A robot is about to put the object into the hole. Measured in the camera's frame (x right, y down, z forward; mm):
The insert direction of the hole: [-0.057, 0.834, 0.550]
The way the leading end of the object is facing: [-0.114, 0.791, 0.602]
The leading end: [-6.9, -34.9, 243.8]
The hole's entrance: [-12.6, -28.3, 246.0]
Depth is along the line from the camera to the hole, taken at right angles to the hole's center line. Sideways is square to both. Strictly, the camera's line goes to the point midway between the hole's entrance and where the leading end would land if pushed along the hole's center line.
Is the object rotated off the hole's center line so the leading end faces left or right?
left

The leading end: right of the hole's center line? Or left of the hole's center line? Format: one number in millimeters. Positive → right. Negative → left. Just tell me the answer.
5

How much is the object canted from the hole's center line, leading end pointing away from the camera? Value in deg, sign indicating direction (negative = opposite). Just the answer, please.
4

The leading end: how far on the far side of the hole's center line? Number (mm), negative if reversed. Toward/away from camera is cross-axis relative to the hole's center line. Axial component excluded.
2
